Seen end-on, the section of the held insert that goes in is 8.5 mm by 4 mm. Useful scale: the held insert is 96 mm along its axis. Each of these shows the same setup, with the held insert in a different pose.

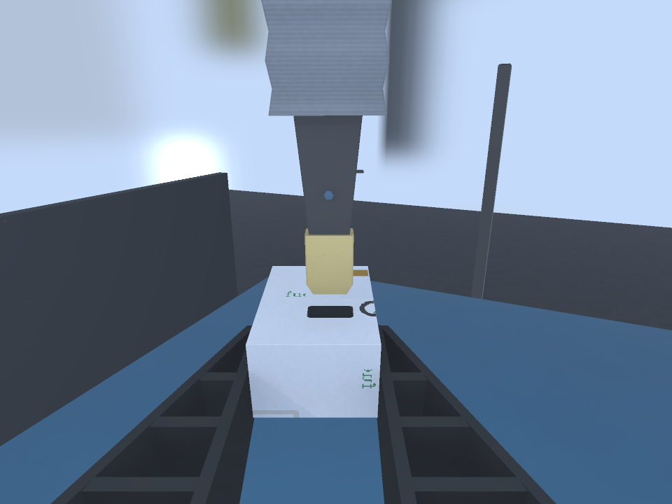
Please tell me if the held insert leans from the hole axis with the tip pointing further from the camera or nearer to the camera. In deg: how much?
0 degrees

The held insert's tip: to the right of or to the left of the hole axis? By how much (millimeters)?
0.0 mm

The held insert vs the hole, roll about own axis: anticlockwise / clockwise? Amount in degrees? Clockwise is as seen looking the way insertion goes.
0 degrees

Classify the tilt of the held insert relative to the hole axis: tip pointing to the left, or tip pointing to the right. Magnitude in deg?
0 degrees

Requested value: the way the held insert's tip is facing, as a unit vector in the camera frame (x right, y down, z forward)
[0.00, 0.92, 0.39]

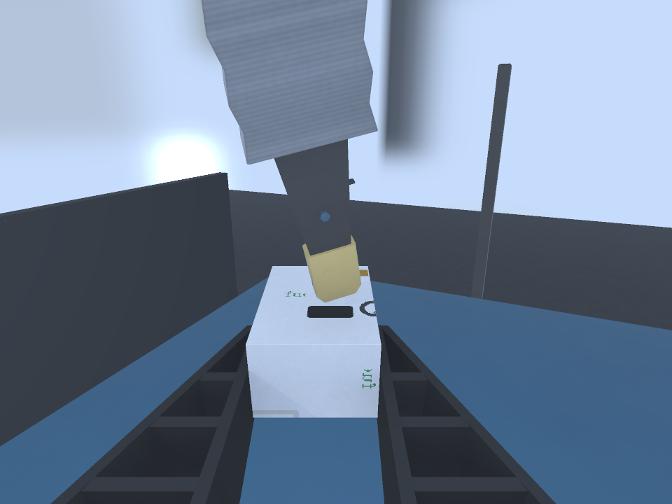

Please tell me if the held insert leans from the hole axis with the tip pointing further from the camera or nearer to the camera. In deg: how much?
18 degrees further

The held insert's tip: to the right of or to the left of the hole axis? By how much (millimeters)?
1.5 mm right

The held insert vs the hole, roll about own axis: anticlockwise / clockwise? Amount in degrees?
15 degrees anticlockwise

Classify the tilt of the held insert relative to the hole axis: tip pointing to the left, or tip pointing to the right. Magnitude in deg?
8 degrees right

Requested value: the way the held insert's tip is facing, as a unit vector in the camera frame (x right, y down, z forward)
[0.14, 0.75, 0.64]

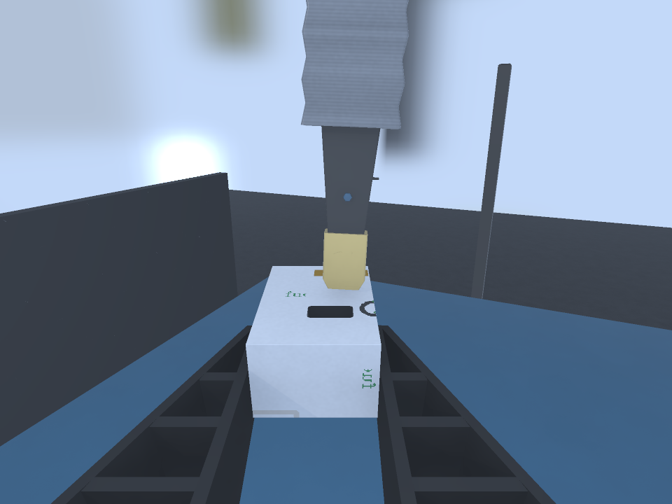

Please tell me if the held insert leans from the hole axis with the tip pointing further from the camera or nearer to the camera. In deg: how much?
7 degrees nearer

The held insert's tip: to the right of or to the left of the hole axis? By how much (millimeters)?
2.6 mm right

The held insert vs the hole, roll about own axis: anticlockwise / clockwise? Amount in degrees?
3 degrees clockwise

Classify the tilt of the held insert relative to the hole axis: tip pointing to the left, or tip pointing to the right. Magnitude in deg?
2 degrees left

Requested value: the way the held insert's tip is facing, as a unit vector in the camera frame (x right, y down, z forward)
[-0.04, 0.96, 0.28]
